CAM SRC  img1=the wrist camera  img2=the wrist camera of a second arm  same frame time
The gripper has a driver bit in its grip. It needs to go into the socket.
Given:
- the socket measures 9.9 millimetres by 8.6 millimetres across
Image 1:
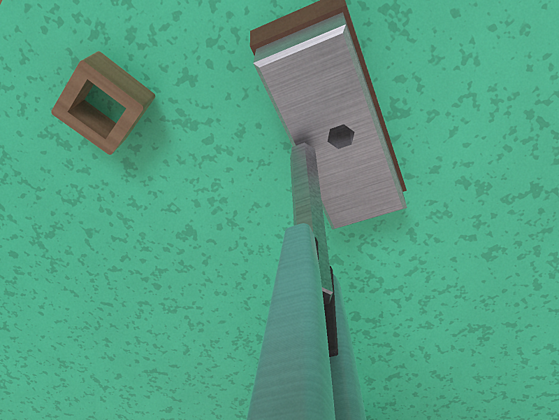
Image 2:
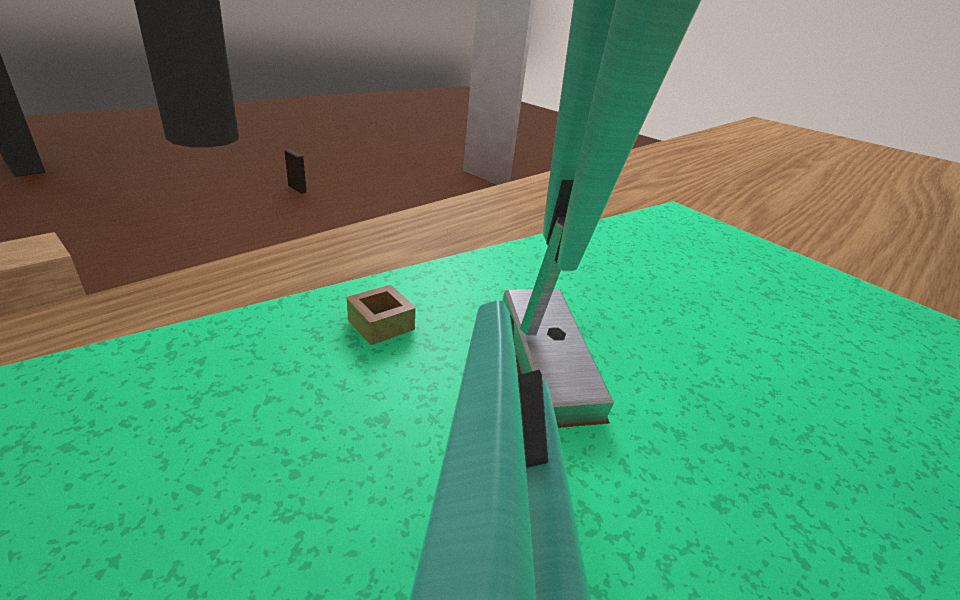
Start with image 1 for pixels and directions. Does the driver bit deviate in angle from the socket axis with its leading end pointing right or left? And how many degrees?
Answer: left, 3 degrees

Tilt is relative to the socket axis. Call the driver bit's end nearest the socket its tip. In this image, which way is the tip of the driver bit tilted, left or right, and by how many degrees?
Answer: Left, 3 degrees

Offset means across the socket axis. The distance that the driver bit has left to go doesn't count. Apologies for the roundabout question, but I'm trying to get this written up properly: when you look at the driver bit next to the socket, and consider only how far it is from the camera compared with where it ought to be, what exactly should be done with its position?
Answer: Move it closer to the camera

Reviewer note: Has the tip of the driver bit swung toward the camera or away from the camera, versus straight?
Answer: The tip has swung 5° toward the camera.

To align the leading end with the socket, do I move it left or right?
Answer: right

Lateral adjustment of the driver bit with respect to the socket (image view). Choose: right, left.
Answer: Right
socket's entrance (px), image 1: (340, 136)
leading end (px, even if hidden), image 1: (302, 152)
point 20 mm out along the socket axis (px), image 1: (344, 169)
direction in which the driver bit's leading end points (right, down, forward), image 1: [-0.02, -0.69, 0.73]
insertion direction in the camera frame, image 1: [0.04, -0.62, 0.78]
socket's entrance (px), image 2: (556, 333)
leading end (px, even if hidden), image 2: (528, 329)
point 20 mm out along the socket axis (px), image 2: (566, 301)
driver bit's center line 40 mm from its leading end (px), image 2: (552, 265)
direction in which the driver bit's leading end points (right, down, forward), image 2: [-0.16, 0.69, 0.70]
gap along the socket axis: 3 mm
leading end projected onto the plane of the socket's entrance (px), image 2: (527, 334)
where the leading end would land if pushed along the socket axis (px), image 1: (302, 148)
